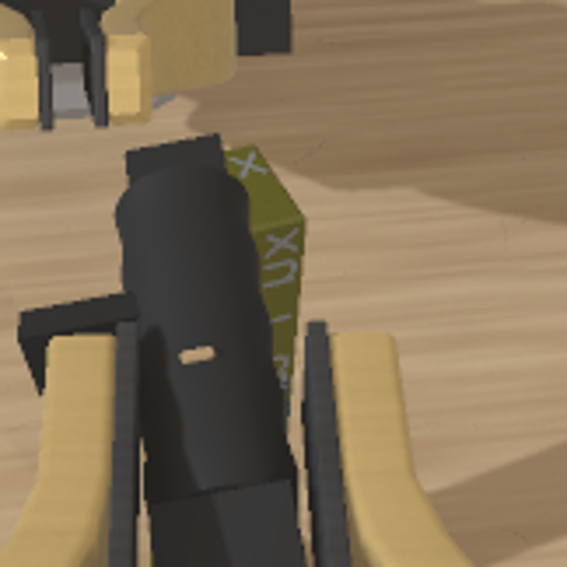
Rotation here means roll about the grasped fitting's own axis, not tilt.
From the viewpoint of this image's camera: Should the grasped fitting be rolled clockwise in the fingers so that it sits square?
Yes

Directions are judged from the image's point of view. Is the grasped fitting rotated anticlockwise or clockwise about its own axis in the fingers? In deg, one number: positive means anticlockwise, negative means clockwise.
9.1
